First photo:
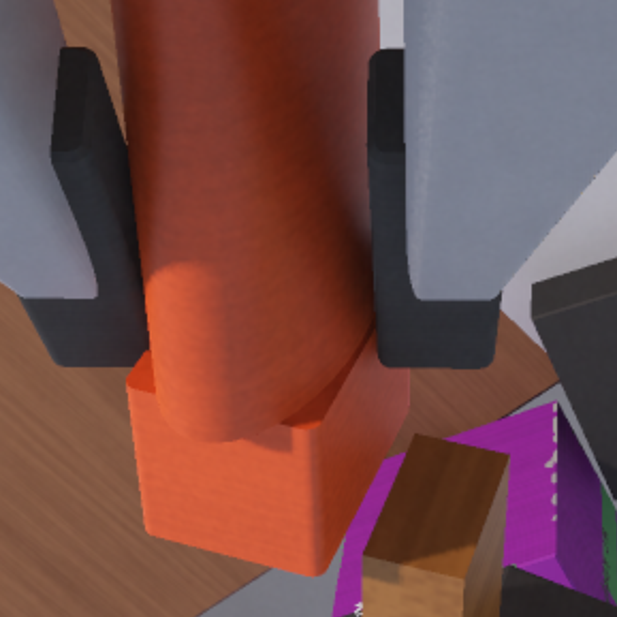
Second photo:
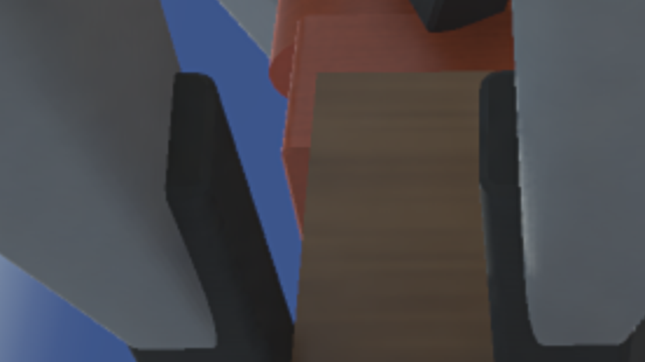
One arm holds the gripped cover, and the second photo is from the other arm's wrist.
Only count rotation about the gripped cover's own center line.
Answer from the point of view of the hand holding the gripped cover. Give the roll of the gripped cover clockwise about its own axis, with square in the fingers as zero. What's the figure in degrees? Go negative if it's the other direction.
19
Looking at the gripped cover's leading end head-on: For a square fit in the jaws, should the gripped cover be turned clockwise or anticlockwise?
Clockwise
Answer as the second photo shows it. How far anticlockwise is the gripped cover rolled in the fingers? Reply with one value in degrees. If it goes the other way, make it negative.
19
